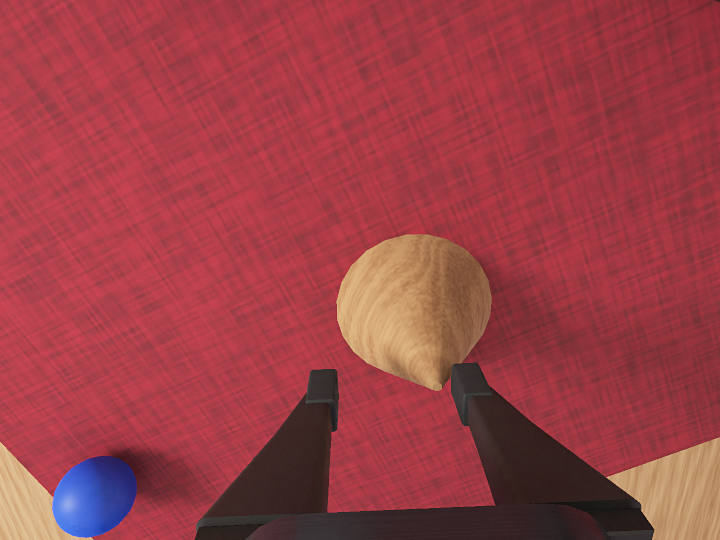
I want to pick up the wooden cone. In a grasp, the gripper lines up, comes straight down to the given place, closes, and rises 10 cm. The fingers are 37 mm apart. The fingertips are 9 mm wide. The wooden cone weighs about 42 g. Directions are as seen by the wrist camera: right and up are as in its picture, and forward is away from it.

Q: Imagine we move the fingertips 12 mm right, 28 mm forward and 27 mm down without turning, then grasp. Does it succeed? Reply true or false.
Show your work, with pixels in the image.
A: Open fingertips: [371, 435] and [465, 431]
Their height above the table: 35 mm
Way in: clear.
Between the pads: nothing. They close 19 mm to the side of it.
Answer: false
